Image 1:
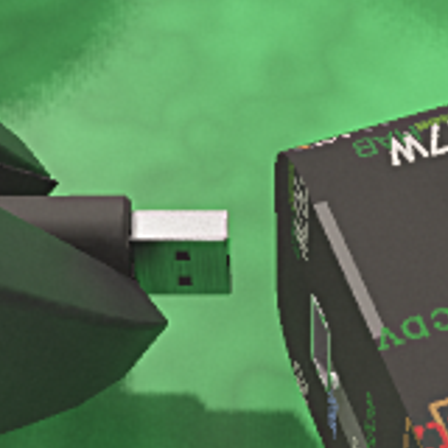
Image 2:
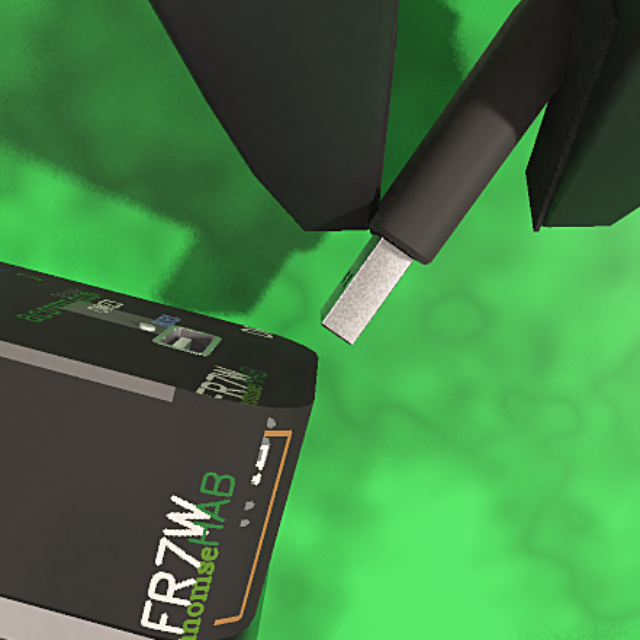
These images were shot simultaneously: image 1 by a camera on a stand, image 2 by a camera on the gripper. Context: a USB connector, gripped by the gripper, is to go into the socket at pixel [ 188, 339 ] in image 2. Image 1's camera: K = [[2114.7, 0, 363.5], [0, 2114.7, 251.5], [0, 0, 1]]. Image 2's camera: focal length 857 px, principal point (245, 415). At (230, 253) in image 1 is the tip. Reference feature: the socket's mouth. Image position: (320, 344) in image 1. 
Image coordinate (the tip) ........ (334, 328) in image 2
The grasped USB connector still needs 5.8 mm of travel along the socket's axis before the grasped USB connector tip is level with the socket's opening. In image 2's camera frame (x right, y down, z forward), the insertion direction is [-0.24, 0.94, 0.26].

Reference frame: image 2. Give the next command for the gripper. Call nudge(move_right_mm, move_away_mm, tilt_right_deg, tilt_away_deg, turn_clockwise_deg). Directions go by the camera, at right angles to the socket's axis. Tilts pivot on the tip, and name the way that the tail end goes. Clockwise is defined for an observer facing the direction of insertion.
nudge(-16.8, 0.1, -20, 0, 1)
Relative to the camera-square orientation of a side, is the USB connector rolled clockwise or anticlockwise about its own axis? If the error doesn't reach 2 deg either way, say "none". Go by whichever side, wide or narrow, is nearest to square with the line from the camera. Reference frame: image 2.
anticlockwise
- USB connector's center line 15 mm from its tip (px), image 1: (109, 254)
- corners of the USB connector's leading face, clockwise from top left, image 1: (228, 209), (232, 267), (231, 295), (227, 238)
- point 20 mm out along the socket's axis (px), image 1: (161, 392)
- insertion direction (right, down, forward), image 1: [0.93, -0.28, 0.22]
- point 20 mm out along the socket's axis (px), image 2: (227, 174)
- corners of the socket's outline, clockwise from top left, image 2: (158, 342), (177, 327), (215, 337), (201, 353)
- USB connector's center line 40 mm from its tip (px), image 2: (546, 29)
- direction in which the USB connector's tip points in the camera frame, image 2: [-0.56, 0.80, 0.24]
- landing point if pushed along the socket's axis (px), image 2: (322, 374)
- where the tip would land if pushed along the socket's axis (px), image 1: (273, 240)
